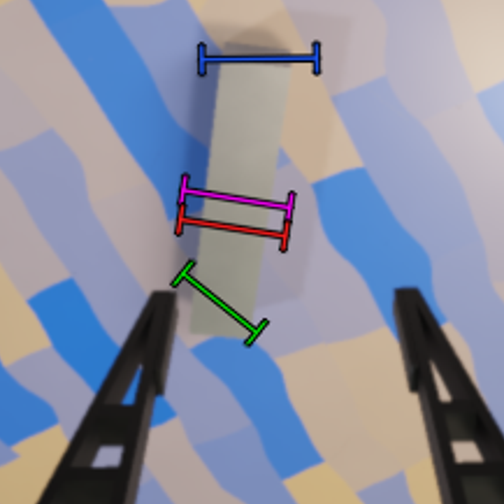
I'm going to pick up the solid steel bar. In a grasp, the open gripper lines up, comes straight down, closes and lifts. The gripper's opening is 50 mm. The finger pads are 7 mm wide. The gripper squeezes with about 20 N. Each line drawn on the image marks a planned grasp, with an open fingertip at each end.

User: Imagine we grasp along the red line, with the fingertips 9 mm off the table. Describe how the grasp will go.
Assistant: It's held firmly, and lifts cleanly.
